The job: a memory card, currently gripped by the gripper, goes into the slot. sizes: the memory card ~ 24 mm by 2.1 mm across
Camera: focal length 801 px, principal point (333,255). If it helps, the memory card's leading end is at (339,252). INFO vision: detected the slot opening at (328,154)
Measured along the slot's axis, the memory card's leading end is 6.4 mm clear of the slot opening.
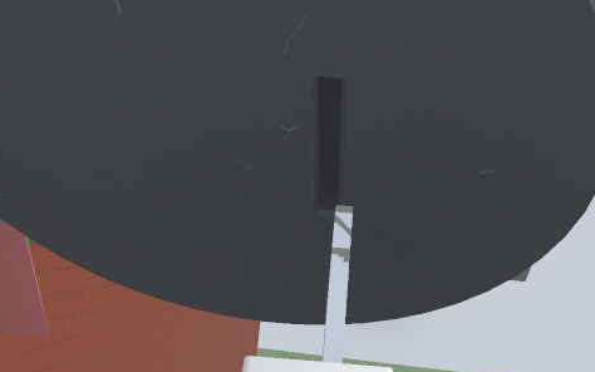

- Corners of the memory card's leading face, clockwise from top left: (335,204), (353,205), (342,292), (327,291)
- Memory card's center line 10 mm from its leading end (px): (333,322)
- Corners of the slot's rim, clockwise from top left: (317,80), (340,83), (337,215), (318,213)
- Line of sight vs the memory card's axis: 61 degrees
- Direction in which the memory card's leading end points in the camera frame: [0.07, -0.88, 0.48]
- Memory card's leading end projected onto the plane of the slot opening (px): (344,214)

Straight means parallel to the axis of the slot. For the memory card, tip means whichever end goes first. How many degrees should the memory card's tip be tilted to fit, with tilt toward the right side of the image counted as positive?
4°

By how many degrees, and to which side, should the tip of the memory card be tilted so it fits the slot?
4° to the right

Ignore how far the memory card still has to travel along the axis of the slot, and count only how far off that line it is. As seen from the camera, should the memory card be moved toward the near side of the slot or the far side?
near

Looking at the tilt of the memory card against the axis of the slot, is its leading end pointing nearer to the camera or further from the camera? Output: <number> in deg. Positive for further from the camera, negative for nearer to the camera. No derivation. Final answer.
-5

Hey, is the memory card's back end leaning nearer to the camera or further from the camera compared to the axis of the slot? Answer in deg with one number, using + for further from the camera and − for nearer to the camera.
5

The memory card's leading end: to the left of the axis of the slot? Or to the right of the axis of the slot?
Right

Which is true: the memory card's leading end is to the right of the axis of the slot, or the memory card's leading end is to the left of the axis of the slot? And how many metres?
0.0034 m right

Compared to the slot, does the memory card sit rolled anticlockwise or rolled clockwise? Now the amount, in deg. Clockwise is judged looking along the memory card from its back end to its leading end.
3 degrees clockwise

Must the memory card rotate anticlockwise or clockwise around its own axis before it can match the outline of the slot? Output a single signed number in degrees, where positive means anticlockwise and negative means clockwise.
3
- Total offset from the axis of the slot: 0.0122 m
